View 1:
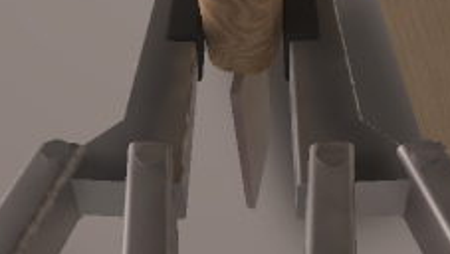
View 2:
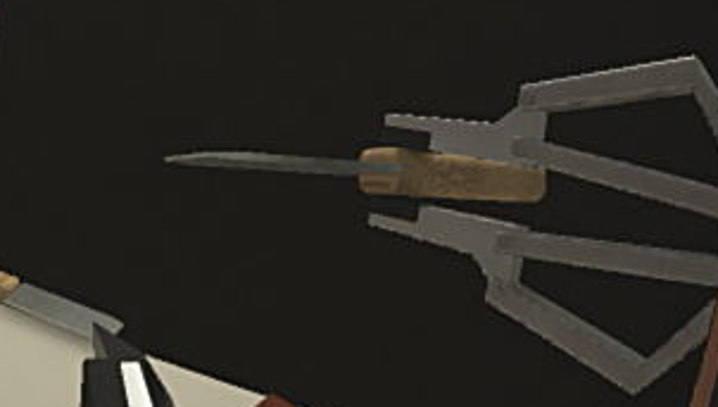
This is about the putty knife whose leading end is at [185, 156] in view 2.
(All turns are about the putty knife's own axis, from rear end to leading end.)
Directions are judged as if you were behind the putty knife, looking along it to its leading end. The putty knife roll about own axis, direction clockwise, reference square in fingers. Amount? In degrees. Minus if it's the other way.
+11
